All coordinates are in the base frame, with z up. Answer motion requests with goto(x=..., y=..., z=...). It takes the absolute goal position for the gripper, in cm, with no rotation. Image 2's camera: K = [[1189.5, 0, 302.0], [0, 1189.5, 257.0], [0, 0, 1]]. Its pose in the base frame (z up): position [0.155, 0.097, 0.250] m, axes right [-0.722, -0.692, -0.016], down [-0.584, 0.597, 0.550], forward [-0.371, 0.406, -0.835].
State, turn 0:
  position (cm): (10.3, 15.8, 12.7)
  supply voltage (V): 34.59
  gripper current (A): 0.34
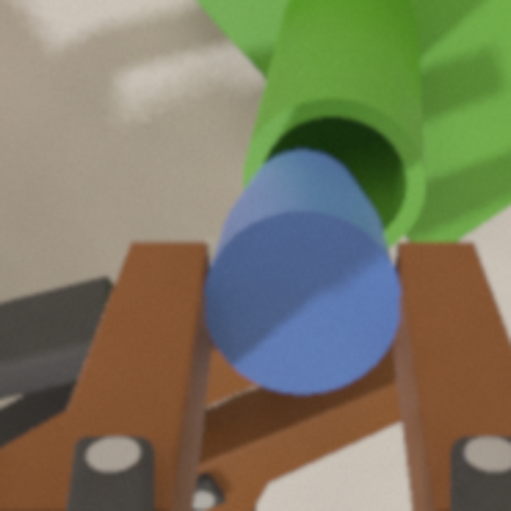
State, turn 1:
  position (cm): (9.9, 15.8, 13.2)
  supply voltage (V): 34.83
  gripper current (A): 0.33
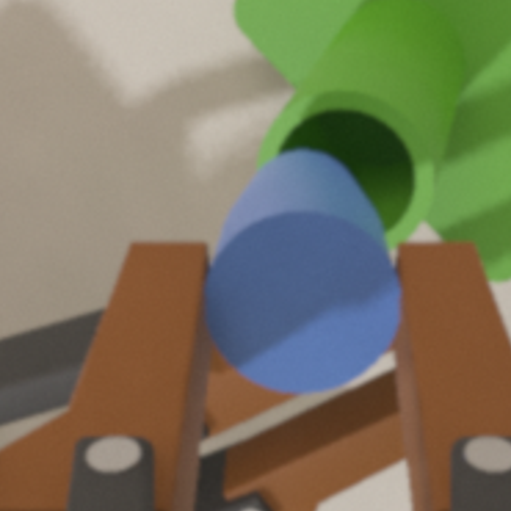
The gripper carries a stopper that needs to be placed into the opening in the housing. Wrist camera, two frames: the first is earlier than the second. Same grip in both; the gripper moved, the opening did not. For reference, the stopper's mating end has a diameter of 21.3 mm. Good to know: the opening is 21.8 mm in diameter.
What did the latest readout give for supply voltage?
34.83 V
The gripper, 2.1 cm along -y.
goto(x=9.9, y=13.7, z=13.2)
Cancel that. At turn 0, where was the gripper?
(10.3, 15.8, 12.7)
